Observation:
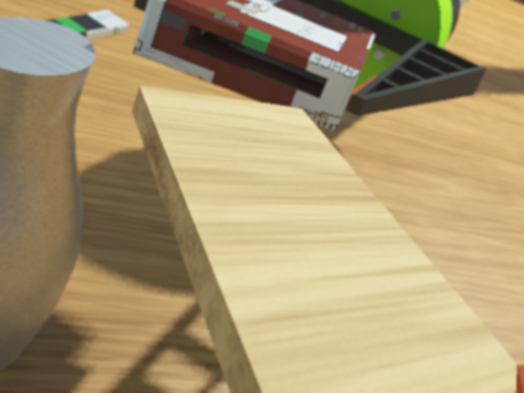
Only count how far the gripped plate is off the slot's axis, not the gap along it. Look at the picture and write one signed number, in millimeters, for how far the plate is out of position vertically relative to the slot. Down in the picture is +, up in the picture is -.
+6.2 mm

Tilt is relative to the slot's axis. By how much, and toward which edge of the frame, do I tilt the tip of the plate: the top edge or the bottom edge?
10° toward the bottom edge

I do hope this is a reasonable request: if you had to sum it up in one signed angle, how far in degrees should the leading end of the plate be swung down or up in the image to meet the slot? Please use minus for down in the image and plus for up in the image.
-10°

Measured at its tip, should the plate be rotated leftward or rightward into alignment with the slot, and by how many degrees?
Rightward, 32°

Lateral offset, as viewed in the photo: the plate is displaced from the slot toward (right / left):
Left
